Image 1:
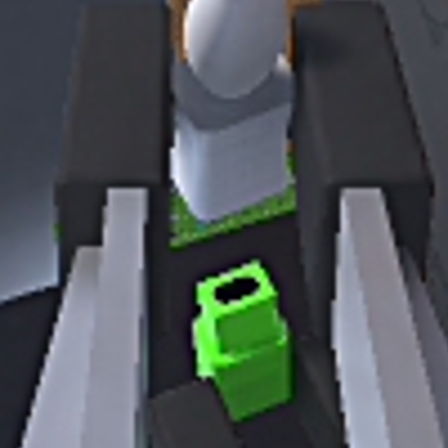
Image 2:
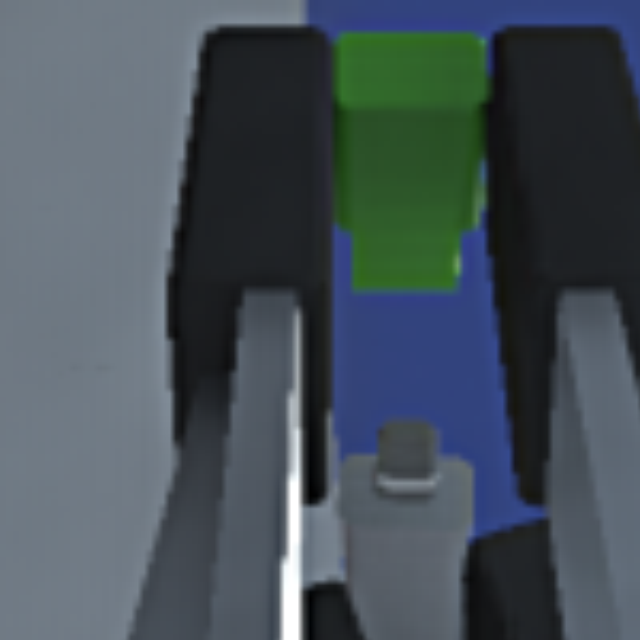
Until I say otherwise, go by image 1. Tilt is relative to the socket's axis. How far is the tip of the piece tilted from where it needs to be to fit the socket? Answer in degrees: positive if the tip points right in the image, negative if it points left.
-4°
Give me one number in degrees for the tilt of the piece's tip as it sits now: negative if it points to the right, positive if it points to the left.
+4°
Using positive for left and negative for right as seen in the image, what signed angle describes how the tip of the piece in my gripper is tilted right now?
4°
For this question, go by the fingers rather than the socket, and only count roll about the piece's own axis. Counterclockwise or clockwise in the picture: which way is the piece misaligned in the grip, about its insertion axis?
counterclockwise
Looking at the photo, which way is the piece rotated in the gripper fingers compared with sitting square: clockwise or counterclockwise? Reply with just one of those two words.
counterclockwise
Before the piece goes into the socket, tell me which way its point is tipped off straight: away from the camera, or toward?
Away
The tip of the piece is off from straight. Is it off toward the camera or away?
away
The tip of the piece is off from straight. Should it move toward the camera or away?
toward
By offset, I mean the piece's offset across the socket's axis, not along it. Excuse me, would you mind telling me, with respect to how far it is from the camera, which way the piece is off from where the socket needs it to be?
Too near the camera
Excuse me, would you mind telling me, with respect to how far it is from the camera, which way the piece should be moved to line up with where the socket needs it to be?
Farther from the camera
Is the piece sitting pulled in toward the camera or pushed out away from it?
Pulled in toward the camera, 3 mm.
